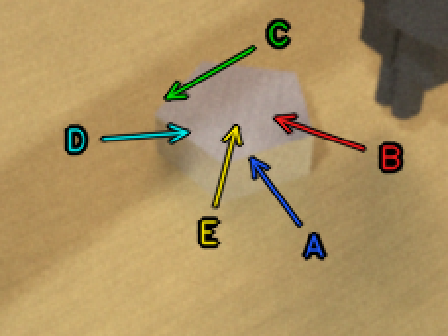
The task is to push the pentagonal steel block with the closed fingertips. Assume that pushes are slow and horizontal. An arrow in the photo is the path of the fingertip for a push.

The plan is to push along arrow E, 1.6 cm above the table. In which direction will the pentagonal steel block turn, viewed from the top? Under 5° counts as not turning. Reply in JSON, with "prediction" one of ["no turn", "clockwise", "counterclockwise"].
{"prediction": "no turn"}
